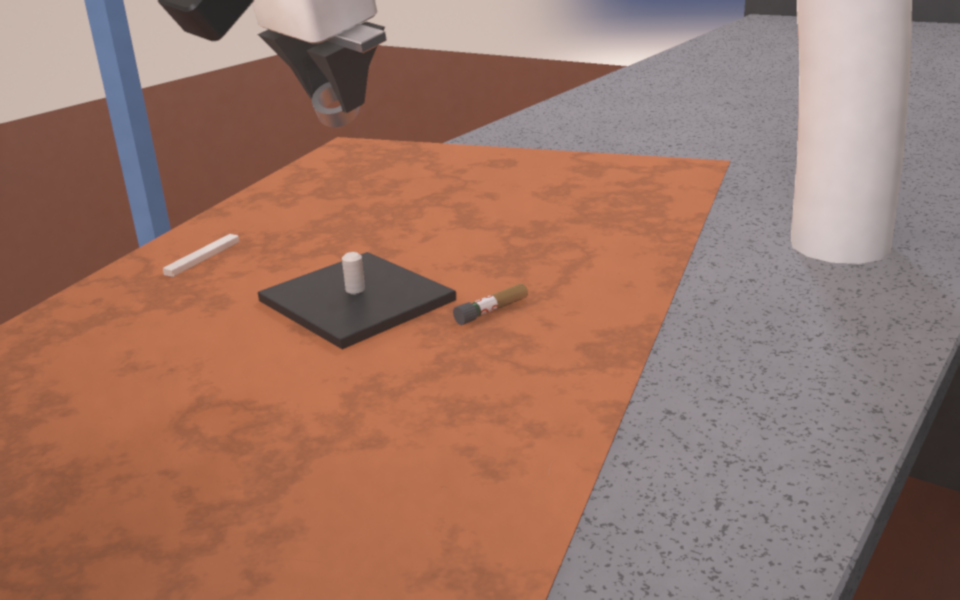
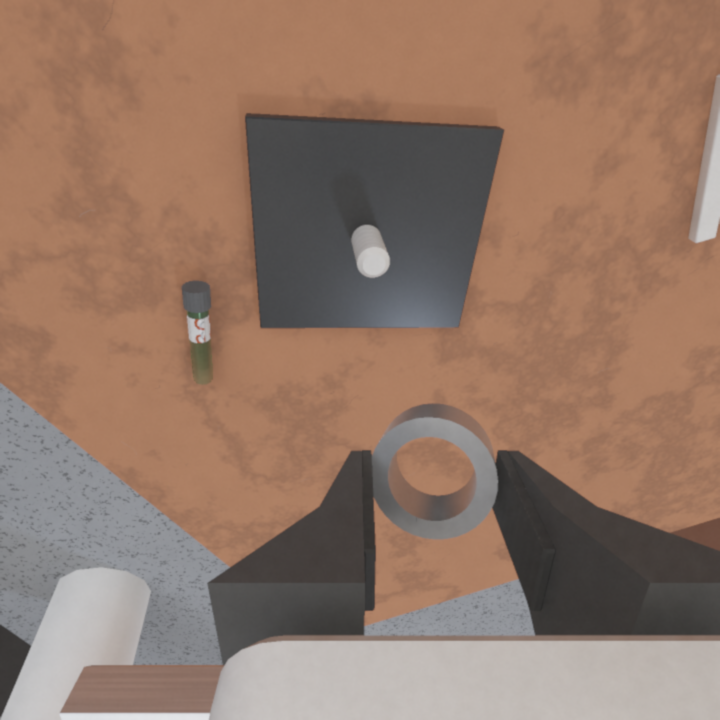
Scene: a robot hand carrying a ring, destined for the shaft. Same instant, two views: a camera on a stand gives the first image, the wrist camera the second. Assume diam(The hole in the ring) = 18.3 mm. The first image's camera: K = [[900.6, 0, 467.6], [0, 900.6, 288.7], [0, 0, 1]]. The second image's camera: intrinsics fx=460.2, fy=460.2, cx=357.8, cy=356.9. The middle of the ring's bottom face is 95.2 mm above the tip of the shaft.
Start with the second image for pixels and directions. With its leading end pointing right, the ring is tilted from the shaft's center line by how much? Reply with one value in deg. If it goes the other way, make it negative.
9.7

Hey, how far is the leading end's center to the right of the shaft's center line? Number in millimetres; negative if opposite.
0.3

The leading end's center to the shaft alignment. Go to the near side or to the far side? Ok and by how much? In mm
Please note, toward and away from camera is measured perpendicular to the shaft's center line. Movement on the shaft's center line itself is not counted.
Near side, 4.4 mm

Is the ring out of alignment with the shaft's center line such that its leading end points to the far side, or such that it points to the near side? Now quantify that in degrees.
Far side, 33.3 degrees

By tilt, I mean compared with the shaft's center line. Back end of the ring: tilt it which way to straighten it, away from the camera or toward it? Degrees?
Away from the camera, 33.3°

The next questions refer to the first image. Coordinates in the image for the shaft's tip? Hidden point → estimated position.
(351,254)

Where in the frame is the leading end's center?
(338,111)

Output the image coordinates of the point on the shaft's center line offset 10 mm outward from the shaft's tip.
(349,240)

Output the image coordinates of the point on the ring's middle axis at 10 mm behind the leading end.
(334,100)

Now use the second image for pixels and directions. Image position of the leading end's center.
(435,458)

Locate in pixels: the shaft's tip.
(374,264)

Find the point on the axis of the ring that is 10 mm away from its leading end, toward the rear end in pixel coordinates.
(432,474)

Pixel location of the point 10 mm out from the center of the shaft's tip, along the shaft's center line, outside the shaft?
(377,276)

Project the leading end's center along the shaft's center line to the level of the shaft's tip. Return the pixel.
(377,274)

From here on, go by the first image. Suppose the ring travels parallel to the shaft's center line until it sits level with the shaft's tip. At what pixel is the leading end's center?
(354,252)

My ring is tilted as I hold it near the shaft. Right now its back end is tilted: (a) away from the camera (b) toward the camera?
b

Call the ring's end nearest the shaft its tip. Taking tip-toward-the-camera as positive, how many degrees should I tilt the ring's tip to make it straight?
33.0 degrees
